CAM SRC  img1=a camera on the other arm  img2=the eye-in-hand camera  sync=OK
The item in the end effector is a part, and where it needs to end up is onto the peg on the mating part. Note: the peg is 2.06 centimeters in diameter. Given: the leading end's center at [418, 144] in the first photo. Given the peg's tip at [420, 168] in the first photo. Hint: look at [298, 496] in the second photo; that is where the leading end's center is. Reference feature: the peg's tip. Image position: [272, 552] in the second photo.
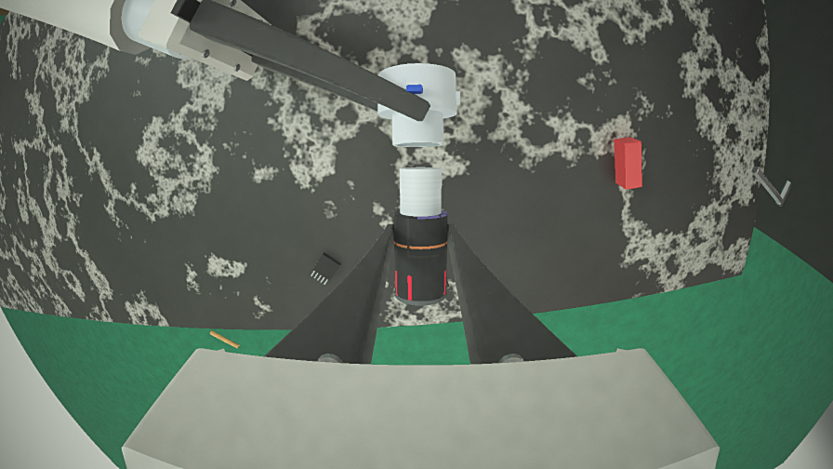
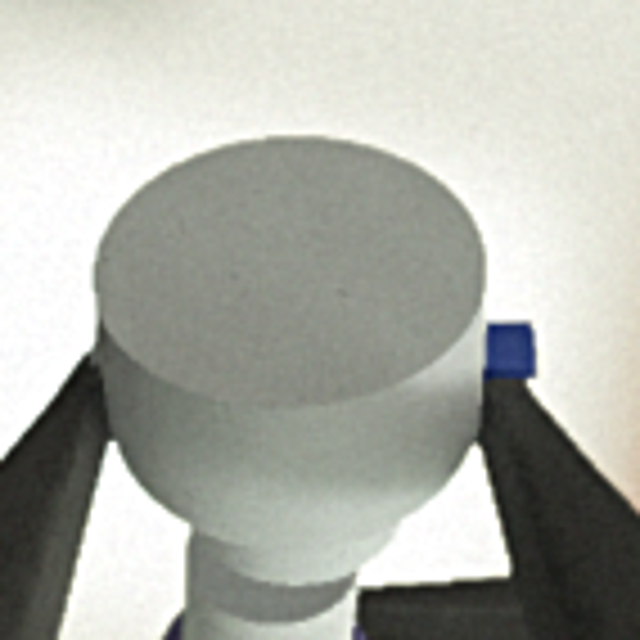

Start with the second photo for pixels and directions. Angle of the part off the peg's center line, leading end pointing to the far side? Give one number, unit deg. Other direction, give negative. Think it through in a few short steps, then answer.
Leading end at [298, 496]
30 mm back along its center line: [290, 299]
If it were straight, that would be at [315, 295]
The difference has a component of 5.3 px to the near side
At about 7.01 px/mm, that's 5.3 / 7.01 = 0.8 mm
Its rear end leans asin(0.8 / 30) = 2° that way, so its leading end points to the far side
Final answer: 2
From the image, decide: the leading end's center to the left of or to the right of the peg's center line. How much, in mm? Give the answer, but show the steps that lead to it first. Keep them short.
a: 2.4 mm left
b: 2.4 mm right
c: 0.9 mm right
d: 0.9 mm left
Leading end at [298, 496], peg at [272, 552]
Gap along the axis ≈ 11.5 mm
Pushed straight on, it lands at [292, 561]
Its miss has a component of 20.6 px right
Scale that way ≈ 8.7 px/mm
Offset = 20.6 / 8.7 = 2.4 mm
Final answer: b
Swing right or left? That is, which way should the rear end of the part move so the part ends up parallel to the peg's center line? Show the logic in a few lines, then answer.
Leading end at [298, 496]
30 mm back along its center line: [290, 299]
If it were straight, that would be at [315, 295]
The difference has a component of 24.4 px left
At about 10.31 px/mm, that's 24.4 / 10.31 = 2.4 mm
Its rear end leans asin(2.4 / 30) = 5° that way, so its leading end points right
Final answer: Right
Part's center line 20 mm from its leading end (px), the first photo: [417, 104]
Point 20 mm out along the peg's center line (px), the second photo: [280, 435]
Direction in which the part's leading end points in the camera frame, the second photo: [0.02, 0.67, 0.74]
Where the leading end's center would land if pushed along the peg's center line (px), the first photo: [418, 168]
